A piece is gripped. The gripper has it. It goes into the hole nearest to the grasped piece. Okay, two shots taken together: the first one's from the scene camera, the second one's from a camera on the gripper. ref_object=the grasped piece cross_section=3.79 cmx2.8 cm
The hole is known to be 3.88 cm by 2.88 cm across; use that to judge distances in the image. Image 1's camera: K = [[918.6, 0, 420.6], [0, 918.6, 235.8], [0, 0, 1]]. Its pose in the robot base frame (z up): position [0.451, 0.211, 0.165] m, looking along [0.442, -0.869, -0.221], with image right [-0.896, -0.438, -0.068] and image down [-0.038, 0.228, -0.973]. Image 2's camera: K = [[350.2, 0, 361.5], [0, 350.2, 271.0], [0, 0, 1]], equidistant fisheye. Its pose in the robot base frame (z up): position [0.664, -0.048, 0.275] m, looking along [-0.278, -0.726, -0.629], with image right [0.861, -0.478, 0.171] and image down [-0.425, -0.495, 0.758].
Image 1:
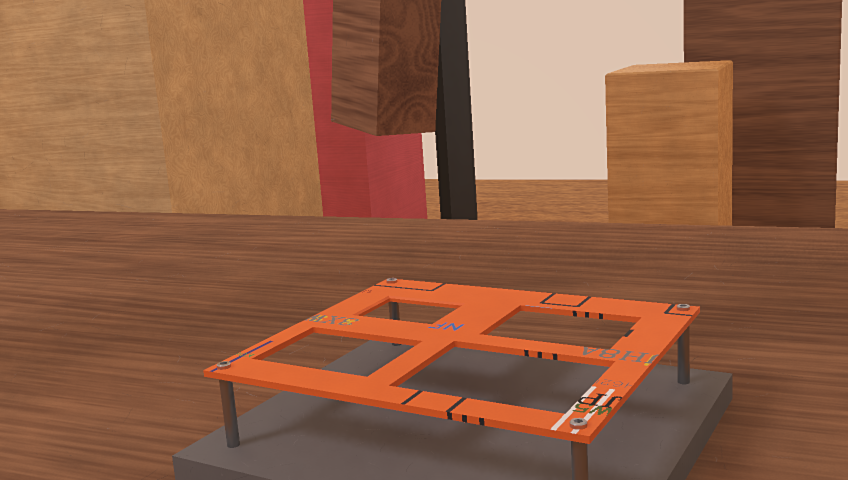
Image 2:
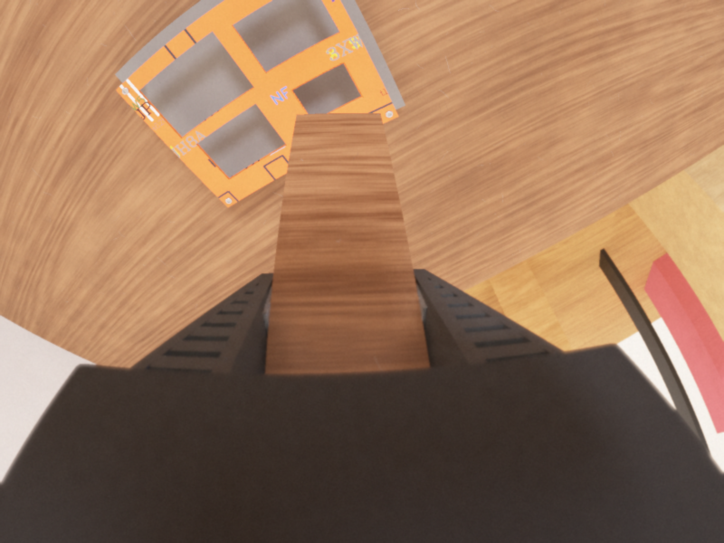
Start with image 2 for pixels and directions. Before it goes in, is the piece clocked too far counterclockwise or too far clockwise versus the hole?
clockwise

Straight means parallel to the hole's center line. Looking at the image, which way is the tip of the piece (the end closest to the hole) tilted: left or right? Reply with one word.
right

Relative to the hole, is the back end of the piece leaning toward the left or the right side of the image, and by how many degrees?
Toward the left side, 6.7 degrees

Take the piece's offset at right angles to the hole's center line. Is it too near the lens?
Yes

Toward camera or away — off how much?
8.1 mm toward the camera.

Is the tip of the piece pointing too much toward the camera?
Yes

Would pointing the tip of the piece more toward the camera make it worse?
Yes

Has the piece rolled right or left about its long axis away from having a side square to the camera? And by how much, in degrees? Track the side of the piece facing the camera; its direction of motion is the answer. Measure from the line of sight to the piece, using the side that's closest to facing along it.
0.8 degrees right
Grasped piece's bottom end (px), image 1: (382, 126)
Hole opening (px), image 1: (409, 309)
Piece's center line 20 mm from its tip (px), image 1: (383, 78)
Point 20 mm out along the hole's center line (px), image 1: (405, 265)
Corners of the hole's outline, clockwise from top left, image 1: (354, 314), (389, 296), (462, 303), (431, 323)
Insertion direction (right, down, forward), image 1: [0.07, 0.97, 0.22]
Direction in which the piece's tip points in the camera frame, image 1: [-0.04, 0.96, 0.28]
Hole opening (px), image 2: (327, 93)
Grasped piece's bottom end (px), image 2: (338, 138)
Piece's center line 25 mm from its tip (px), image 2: (339, 169)
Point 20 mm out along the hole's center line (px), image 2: (330, 104)
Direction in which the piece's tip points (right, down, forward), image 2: [-0.06, -0.80, 0.59]
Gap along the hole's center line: 82.2 mm
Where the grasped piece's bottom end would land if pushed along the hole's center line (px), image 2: (324, 83)
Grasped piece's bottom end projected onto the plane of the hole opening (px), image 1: (396, 314)
